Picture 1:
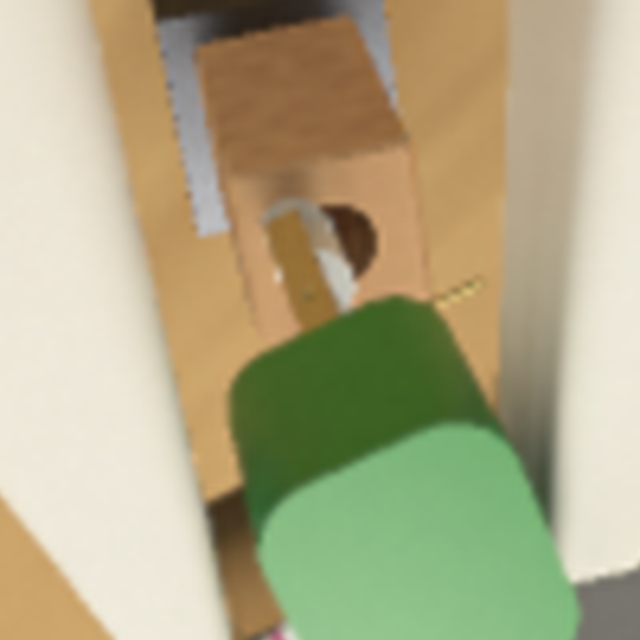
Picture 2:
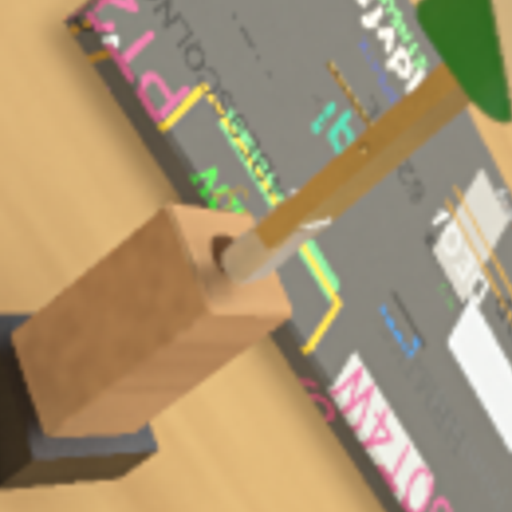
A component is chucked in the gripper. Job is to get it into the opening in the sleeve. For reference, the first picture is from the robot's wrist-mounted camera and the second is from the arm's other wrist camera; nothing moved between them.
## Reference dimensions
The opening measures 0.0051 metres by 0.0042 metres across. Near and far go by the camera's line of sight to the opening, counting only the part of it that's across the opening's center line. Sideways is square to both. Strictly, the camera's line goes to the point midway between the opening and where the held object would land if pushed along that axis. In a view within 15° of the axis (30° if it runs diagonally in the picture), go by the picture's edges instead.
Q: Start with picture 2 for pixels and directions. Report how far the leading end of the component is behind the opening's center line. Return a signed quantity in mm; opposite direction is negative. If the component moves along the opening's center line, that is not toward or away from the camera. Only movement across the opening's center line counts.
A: -2.8

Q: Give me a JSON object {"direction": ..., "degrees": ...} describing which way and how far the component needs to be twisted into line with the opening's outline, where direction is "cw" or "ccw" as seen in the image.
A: {"direction": "cw", "degrees": 14}

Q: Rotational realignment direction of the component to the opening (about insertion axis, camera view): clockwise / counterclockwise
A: clockwise

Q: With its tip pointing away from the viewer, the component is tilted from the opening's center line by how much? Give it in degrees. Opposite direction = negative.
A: 5

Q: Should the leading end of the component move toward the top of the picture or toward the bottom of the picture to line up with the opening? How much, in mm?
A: Up, 1.2 mm

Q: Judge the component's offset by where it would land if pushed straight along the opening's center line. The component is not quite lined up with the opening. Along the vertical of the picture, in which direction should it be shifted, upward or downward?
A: Upward

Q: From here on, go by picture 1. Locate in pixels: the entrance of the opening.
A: [334, 245]

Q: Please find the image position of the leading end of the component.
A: [293, 237]

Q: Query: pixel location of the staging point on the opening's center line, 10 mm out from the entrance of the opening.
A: [361, 321]

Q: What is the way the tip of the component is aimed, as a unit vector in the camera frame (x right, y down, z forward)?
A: [-0.13, -0.54, 0.83]

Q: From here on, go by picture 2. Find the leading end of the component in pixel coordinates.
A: [243, 269]

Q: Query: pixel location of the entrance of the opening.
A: [233, 259]

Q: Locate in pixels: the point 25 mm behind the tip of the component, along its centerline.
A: [447, 91]

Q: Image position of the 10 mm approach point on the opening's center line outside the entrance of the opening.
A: [315, 195]

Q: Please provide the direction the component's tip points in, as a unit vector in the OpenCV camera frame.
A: [-0.70, 0.55, 0.46]

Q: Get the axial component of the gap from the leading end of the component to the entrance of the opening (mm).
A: 1.9 mm

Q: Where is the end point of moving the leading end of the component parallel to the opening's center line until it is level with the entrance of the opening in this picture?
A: [227, 281]

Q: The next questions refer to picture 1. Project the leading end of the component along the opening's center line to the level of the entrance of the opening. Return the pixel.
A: [288, 223]

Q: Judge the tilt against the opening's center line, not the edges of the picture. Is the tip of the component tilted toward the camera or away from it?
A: away
